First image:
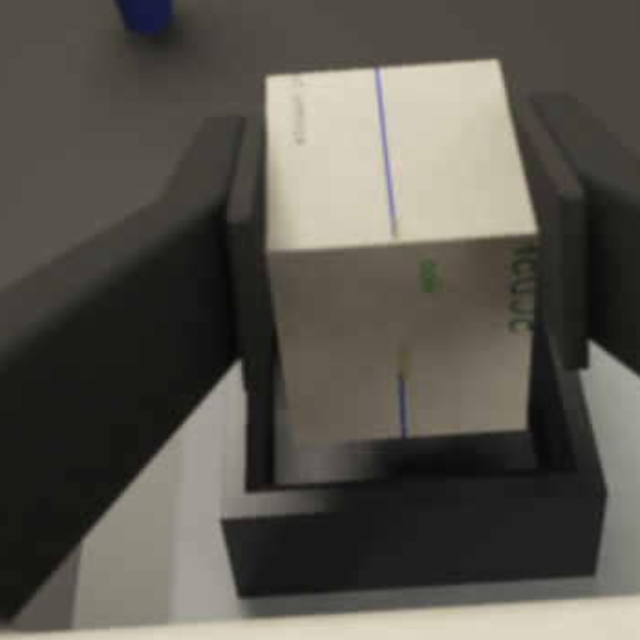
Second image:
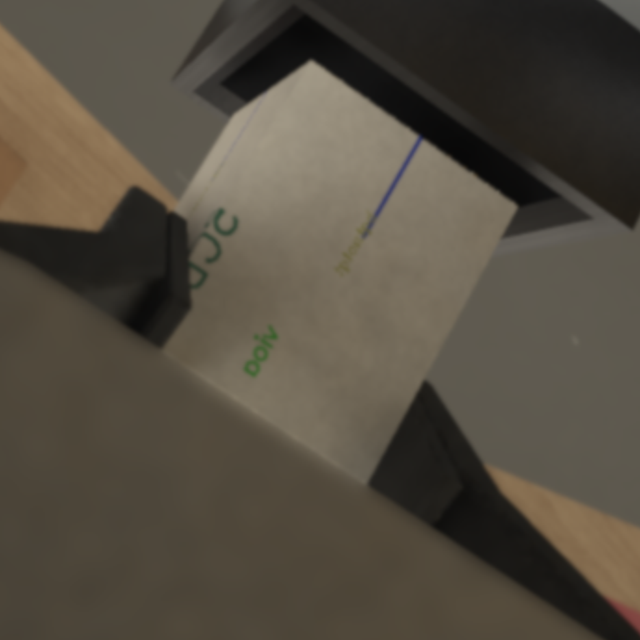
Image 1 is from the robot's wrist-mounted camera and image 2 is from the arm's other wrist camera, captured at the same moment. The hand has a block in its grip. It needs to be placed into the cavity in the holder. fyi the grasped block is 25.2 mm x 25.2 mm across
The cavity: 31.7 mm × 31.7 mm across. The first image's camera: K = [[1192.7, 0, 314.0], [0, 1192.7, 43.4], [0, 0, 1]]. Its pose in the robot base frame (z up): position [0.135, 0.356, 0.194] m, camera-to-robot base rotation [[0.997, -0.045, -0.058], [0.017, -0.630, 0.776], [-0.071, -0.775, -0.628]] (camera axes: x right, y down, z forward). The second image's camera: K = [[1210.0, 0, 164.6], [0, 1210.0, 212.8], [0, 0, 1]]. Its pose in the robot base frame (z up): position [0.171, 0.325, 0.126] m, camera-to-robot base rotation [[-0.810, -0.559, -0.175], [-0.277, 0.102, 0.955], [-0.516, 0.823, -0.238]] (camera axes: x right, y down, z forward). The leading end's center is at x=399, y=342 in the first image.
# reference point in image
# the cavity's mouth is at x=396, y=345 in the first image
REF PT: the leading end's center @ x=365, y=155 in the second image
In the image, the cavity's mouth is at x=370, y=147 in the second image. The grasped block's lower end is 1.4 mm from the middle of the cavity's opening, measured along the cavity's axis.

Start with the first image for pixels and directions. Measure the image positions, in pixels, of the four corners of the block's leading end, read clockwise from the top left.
x=290, y=266, x=491, y=252, x=525, y=430, x=293, y=445
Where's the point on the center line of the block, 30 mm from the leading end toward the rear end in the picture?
x=391, y=159
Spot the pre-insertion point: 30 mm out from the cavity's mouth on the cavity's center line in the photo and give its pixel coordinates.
x=388, y=164
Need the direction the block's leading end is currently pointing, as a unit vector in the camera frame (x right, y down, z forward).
[0.07, 0.78, 0.63]
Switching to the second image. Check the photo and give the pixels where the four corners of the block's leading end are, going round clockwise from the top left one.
x=234, y=113, x=312, y=59, x=518, y=205, x=407, y=233
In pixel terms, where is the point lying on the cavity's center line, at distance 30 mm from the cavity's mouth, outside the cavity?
x=230, y=386
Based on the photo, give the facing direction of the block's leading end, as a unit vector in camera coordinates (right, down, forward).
[0.52, -0.82, 0.24]
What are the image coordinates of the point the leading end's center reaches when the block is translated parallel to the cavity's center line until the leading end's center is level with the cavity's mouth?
x=371, y=145
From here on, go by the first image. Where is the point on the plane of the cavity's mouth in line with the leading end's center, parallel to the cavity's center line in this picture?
x=399, y=349
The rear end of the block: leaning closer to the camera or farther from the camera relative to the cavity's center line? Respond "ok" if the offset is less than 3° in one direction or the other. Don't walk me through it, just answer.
ok
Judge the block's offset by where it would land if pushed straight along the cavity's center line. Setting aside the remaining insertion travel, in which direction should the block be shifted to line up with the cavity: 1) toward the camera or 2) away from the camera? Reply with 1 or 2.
2
